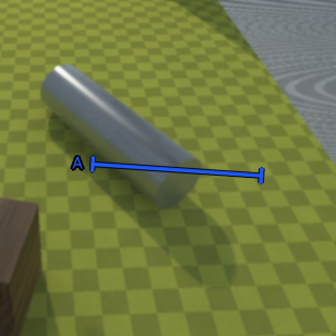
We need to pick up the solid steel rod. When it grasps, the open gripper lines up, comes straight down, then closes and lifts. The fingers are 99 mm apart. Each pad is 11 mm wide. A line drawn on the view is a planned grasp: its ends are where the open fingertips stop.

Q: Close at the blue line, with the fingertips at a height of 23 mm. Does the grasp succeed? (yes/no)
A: no
